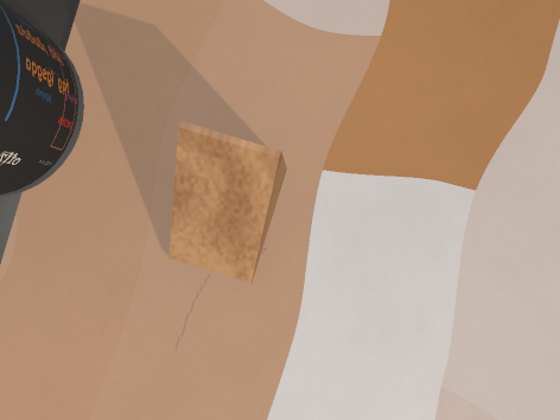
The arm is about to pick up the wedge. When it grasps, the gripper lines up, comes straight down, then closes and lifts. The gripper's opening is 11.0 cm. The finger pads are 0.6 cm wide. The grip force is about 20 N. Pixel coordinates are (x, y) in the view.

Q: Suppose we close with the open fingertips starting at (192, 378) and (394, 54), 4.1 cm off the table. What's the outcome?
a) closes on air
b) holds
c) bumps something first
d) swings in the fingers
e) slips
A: a
